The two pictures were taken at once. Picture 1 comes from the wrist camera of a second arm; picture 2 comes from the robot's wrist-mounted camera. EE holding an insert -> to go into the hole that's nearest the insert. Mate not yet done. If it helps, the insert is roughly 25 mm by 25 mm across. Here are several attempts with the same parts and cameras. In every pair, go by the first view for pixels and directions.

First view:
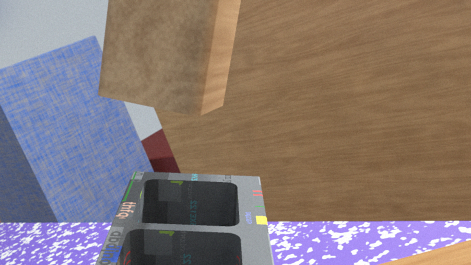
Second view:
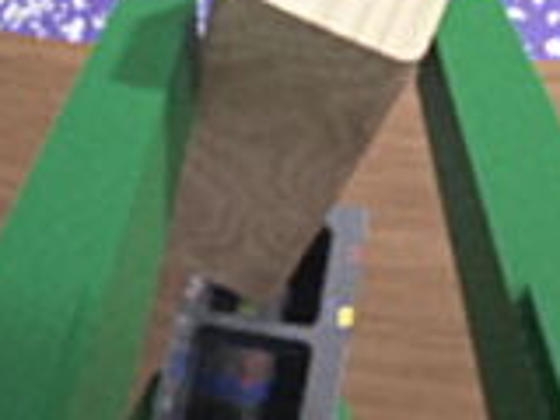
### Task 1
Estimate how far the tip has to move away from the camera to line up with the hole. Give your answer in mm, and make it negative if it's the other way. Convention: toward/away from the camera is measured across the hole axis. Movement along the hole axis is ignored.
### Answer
-1.4
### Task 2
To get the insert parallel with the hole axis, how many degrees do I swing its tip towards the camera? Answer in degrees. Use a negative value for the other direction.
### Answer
-6.1
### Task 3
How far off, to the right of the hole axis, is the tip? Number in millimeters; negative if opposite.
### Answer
-6.5
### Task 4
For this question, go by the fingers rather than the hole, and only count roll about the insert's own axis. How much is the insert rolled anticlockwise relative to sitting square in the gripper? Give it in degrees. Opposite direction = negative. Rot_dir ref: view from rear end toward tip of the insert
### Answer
-22.8
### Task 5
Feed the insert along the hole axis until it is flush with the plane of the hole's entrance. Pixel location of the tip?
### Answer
(163,198)

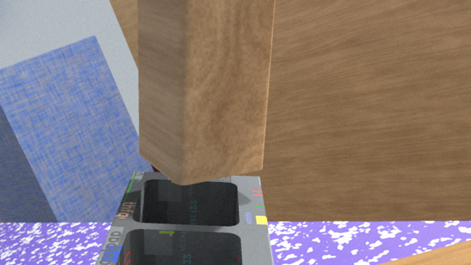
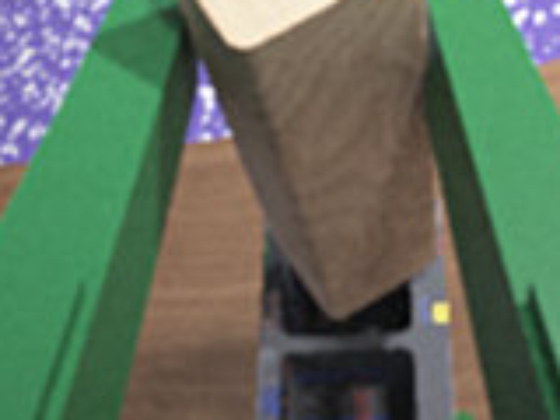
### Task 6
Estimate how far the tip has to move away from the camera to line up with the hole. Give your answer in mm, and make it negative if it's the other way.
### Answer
-4.5
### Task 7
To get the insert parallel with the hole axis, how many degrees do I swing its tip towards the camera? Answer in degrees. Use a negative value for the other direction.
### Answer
0.0
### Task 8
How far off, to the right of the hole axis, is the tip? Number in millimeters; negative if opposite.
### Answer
2.6
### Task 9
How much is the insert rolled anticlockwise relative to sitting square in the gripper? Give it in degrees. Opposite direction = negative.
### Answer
31.5
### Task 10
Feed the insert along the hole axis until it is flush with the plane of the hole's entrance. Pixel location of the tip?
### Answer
(198,193)

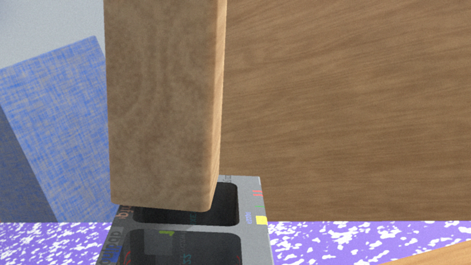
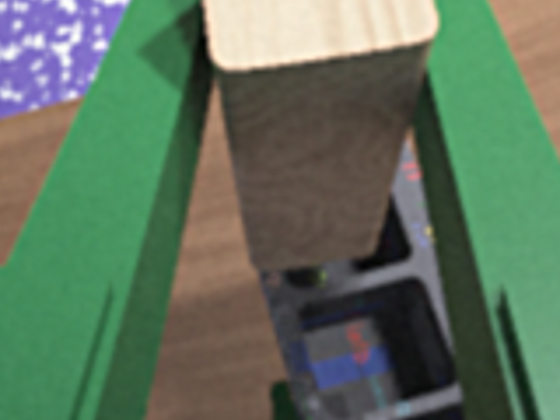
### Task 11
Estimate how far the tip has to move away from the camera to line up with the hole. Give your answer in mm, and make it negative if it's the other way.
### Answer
-4.2
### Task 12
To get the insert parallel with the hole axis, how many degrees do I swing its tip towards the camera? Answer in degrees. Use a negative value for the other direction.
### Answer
1.6
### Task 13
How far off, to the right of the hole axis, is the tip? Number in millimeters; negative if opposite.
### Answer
-5.4
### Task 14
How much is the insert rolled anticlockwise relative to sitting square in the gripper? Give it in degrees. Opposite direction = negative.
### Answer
10.0
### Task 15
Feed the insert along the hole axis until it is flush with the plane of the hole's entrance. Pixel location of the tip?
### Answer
(168,193)

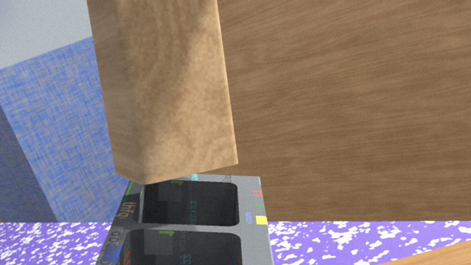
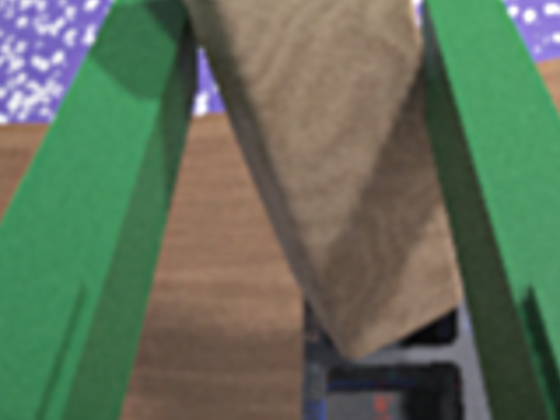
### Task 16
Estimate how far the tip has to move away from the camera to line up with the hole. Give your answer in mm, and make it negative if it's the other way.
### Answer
1.4
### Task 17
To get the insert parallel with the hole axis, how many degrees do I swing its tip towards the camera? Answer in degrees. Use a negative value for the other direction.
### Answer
-12.1
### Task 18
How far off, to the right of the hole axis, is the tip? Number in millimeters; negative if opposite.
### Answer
-3.7
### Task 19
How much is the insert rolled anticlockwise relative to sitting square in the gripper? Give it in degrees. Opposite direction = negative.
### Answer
26.3
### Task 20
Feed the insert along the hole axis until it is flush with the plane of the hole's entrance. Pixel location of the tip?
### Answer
(174,203)
